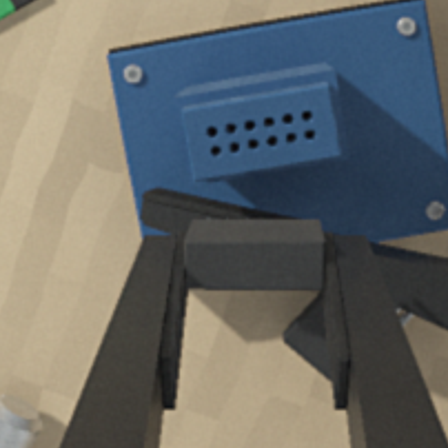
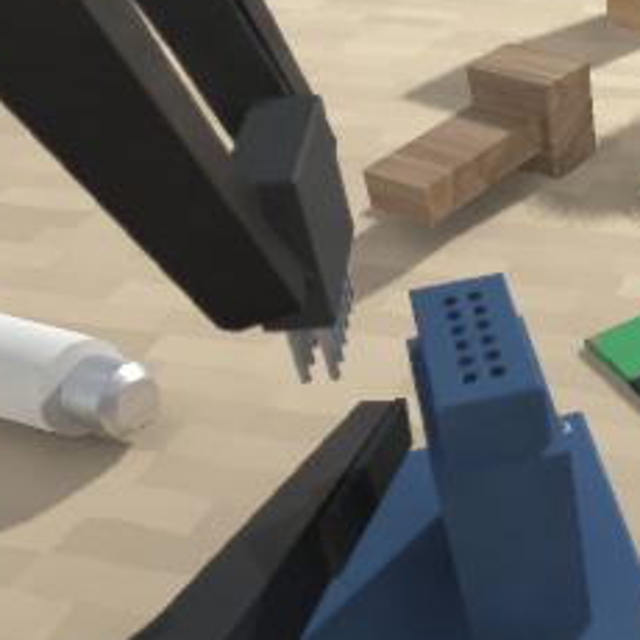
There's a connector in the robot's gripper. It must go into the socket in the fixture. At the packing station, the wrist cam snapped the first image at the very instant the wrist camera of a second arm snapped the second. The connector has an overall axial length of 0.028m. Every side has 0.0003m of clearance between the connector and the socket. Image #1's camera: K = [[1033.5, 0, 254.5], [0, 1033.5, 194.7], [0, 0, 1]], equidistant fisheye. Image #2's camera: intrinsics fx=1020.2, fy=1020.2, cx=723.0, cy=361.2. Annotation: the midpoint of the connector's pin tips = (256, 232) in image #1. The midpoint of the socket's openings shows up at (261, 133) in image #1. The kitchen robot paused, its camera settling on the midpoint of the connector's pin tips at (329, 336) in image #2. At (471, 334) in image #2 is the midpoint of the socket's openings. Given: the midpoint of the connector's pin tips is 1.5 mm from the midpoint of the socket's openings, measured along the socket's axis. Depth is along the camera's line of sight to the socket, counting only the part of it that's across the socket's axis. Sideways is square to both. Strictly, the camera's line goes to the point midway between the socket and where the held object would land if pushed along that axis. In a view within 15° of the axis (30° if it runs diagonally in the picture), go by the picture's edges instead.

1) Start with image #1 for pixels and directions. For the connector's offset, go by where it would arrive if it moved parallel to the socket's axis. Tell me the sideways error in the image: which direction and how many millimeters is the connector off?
Left, 0.8 mm
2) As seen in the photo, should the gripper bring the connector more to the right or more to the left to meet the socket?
It should bring it more to the right.
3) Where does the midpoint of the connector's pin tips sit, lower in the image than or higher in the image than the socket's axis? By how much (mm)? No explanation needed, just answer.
Lower, 18.0 mm
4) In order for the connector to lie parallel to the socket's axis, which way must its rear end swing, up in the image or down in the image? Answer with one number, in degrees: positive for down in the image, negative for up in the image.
+1
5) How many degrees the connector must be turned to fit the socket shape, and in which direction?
10° counterclockwise
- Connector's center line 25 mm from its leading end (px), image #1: (254, 261)
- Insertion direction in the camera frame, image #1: [0.01, -0.16, 0.99]
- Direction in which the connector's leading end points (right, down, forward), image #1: [0.01, -0.15, 0.99]
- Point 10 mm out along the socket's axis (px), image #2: (459, 272)
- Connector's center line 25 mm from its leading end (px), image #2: (279, 163)
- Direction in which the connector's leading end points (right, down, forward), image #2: [-0.01, 0.78, 0.63]
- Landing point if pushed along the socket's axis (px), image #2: (332, 345)
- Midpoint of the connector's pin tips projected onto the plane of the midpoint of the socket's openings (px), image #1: (256, 230)
